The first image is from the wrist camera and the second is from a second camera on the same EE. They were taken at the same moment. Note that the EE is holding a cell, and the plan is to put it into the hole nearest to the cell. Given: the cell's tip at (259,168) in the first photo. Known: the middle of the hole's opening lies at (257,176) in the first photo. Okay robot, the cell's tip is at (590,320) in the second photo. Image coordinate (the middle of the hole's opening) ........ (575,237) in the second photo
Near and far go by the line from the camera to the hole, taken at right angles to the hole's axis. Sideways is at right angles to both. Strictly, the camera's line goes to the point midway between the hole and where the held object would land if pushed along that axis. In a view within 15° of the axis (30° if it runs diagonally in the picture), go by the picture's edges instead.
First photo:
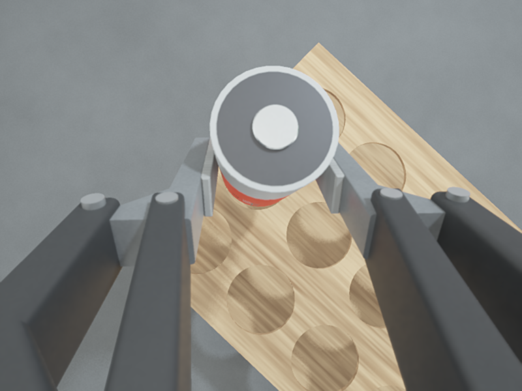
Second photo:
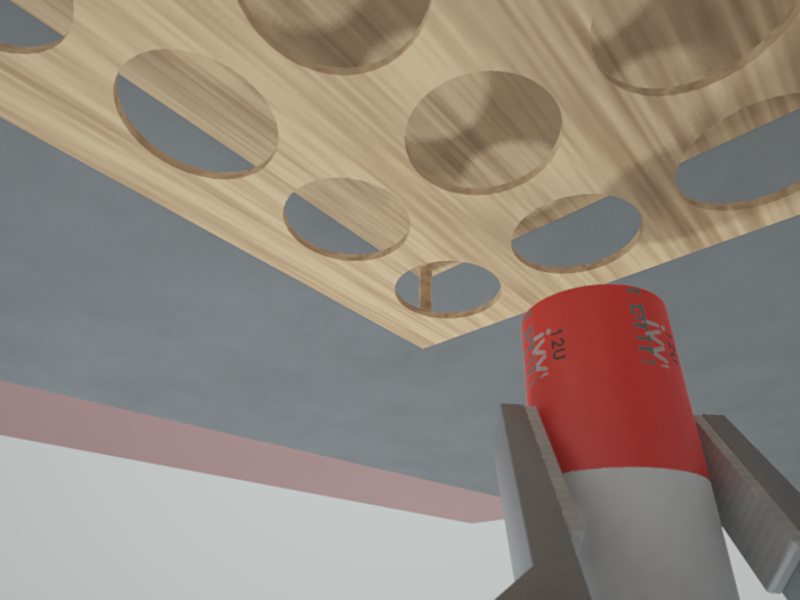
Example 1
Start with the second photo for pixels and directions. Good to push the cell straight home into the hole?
Yes. It's lined up and straight, so push it straight in.
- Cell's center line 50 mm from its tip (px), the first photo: (271,139)
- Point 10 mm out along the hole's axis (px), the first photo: (258,173)
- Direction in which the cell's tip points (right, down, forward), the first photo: [-0.07, 0.09, 0.99]
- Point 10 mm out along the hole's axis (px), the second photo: (580,268)
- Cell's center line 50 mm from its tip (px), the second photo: (627,549)
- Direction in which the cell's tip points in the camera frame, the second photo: [0.05, -0.85, 0.52]
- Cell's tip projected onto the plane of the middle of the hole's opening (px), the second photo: (576,237)
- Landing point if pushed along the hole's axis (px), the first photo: (256,177)

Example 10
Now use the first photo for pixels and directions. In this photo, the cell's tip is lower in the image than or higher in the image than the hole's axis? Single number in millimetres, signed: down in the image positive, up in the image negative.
+0.2
